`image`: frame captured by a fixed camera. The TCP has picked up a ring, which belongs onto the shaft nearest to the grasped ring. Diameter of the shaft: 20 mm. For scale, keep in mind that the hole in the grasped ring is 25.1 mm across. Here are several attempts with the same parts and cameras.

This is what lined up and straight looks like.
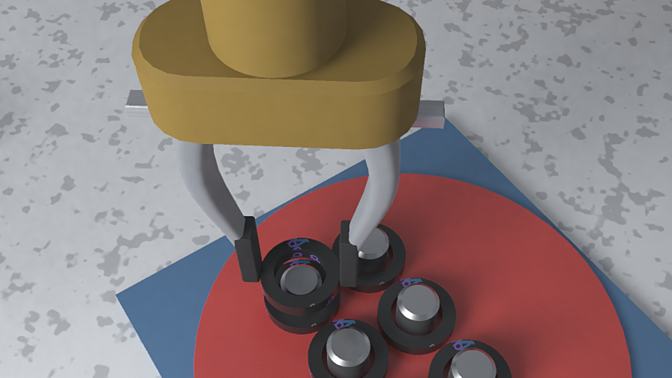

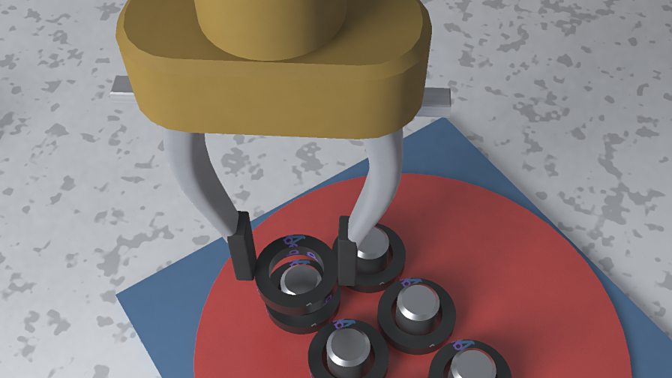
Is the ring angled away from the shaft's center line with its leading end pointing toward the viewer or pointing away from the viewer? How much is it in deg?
0 degrees

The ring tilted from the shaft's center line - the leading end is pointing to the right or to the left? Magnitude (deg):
0 degrees

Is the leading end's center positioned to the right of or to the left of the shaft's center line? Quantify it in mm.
left, 1.6 mm

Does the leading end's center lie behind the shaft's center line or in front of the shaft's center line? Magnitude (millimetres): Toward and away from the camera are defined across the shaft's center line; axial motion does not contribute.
in front, 7.2 mm

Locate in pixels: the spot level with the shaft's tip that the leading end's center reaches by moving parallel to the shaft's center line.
(298, 293)

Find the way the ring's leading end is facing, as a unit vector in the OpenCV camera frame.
[0.02, 0.59, 0.81]

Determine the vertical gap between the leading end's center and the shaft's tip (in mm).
14.8 mm

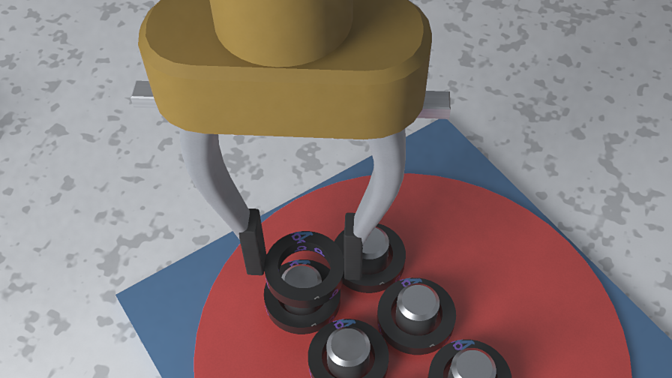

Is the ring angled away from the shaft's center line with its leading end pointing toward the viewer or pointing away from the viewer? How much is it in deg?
0 degrees

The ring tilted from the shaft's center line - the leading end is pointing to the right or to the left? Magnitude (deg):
0 degrees

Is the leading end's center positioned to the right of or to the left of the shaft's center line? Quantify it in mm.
right, 2.3 mm

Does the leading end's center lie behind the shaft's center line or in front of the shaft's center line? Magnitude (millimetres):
behind, 2.6 mm

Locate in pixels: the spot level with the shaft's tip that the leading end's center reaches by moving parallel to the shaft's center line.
(305, 274)

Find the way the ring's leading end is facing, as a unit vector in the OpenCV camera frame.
[0.01, 0.58, 0.81]

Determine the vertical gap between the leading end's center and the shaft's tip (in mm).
1.8 mm

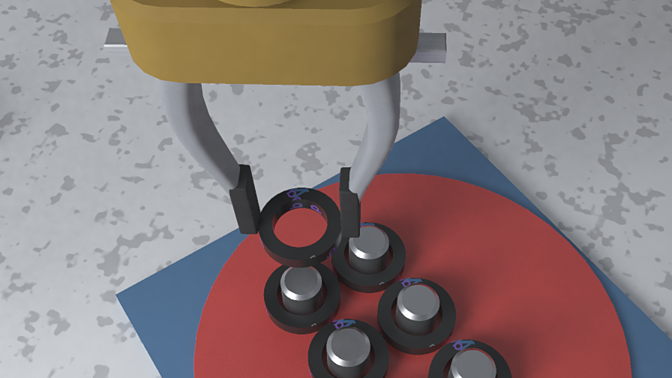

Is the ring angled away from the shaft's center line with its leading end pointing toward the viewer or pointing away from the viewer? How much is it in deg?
away, 3 degrees

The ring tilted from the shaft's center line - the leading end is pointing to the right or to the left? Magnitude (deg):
right, 2 degrees

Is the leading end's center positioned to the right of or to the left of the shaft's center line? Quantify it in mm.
right, 2.2 mm

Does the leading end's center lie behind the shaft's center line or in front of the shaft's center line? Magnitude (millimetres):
behind, 10.9 mm

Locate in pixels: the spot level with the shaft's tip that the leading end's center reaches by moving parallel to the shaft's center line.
(303, 260)

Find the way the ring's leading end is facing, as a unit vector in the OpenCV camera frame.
[0.04, 0.54, 0.84]

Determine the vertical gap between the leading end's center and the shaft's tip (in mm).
26.1 mm

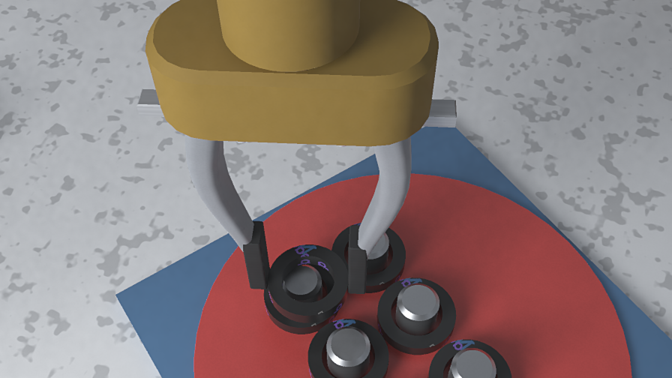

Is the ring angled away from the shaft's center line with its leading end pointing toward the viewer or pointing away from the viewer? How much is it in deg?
0 degrees

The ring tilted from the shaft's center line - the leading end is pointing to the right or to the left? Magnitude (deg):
0 degrees

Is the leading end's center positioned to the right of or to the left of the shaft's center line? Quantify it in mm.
right, 3.5 mm

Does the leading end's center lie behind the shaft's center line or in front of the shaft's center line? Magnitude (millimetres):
in front, 4.3 mm

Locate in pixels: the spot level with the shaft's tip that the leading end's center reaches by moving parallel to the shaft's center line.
(308, 287)

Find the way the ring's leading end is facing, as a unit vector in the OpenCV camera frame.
[0.01, 0.58, 0.81]

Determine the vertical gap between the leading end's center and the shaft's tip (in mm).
0.1 mm
